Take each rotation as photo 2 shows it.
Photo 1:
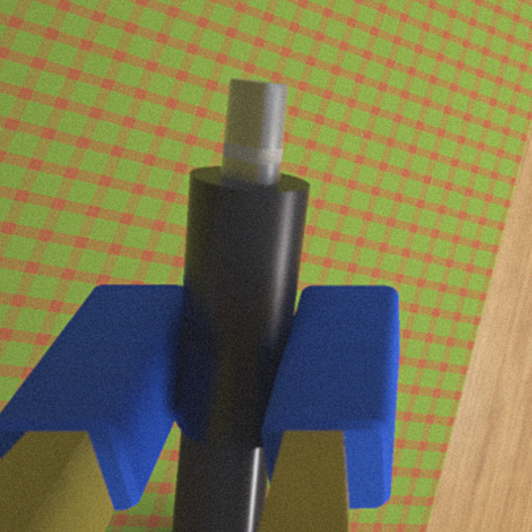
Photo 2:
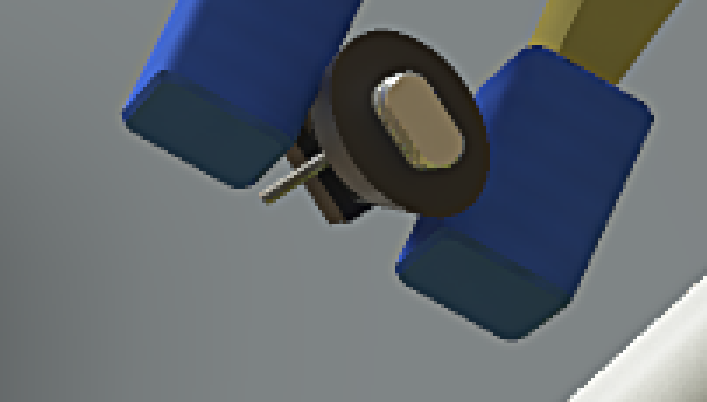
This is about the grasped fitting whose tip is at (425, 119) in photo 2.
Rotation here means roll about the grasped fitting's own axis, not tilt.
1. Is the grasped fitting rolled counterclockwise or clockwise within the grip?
clockwise
